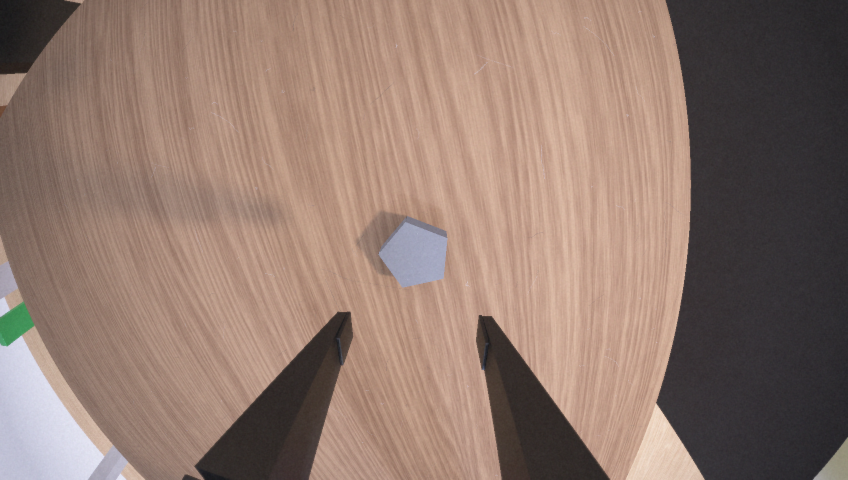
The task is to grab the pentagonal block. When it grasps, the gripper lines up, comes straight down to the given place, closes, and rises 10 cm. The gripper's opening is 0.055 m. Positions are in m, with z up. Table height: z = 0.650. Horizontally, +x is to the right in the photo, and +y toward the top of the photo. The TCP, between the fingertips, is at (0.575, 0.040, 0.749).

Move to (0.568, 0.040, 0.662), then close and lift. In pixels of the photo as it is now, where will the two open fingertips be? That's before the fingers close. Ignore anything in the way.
(368, 252) and (449, 254)

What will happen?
It's held firmly, and lifts cleanly.

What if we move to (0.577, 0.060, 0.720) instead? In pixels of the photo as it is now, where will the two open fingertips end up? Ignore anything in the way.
(364, 258) and (475, 260)
